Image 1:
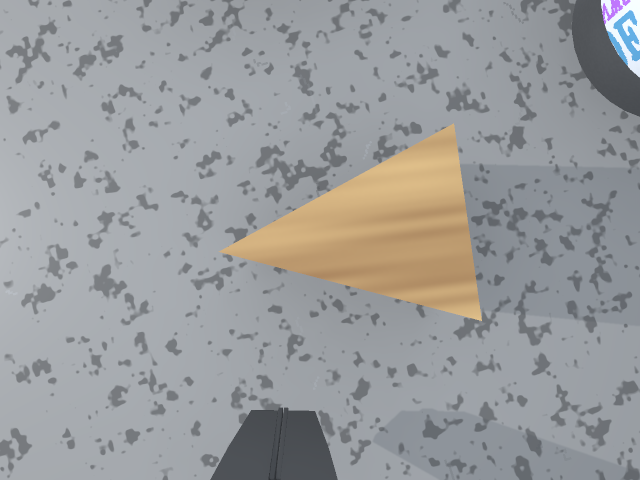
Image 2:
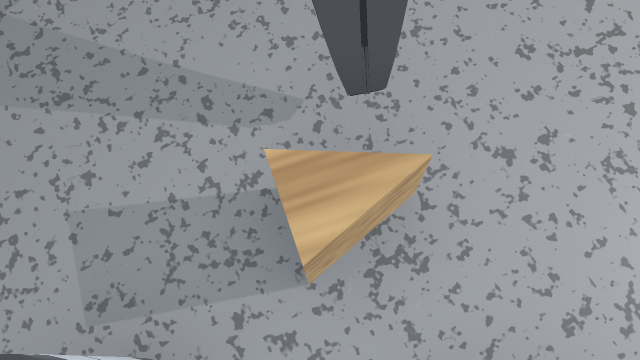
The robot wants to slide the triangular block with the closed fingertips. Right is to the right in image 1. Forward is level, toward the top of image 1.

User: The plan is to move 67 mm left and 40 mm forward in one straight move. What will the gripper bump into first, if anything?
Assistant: Nothing
